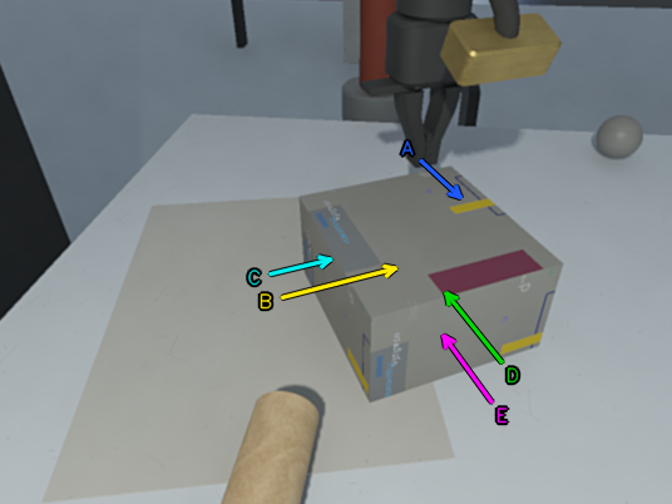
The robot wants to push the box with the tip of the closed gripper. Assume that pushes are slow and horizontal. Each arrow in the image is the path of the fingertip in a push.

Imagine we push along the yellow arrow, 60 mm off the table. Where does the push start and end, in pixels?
From [282, 297] to [395, 268]

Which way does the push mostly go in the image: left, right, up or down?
right

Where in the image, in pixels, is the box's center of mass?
[415, 269]

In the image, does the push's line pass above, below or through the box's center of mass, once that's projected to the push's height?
Below it

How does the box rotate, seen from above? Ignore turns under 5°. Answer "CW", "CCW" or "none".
CCW
